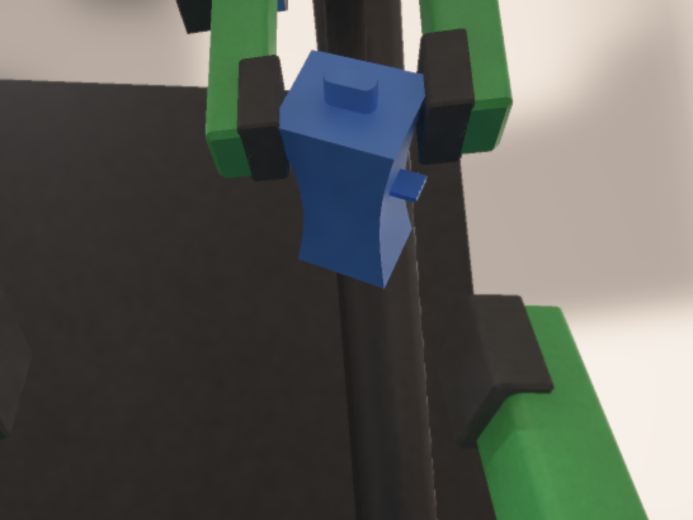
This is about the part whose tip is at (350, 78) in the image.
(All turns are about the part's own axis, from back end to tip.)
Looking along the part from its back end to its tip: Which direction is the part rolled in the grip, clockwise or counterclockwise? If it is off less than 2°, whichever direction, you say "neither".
counterclockwise
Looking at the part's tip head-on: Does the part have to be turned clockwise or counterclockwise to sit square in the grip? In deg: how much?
counterclockwise, 25.2°
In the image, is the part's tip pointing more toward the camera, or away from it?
toward
